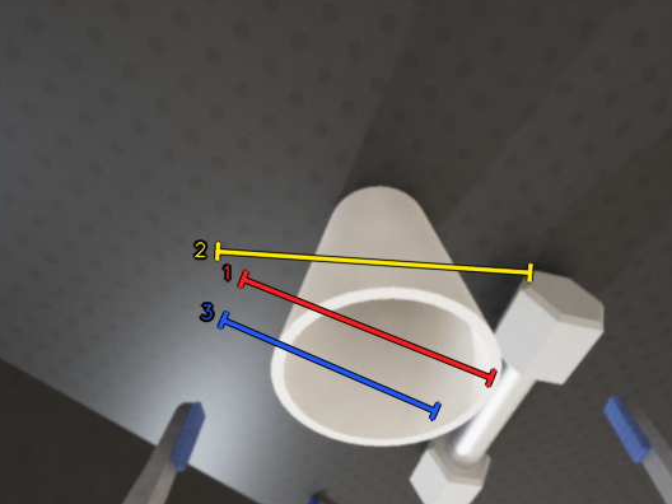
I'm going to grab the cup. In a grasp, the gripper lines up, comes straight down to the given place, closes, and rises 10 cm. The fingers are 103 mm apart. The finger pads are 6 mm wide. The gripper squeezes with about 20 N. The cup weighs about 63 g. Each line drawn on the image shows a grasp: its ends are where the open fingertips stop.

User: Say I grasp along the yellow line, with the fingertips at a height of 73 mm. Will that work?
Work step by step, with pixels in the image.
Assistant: Open fingertips: (217, 251) and (530, 272)
Way in: clear.
The fingers overlap it by 23 mm from their tips.
They meet a corner or a slope.
That's too steep for friction to hold.
Answer: No
